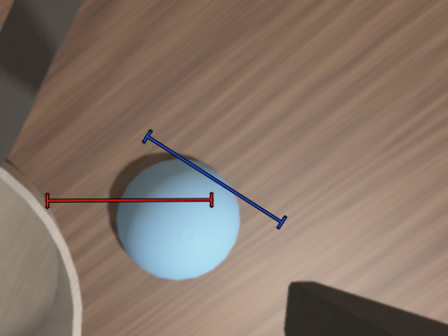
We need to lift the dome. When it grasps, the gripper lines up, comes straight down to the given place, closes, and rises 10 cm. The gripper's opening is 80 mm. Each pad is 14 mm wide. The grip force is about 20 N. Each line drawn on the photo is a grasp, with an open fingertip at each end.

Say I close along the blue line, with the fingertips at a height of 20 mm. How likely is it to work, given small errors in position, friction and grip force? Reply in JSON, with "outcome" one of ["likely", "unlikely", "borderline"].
{"outcome": "unlikely"}
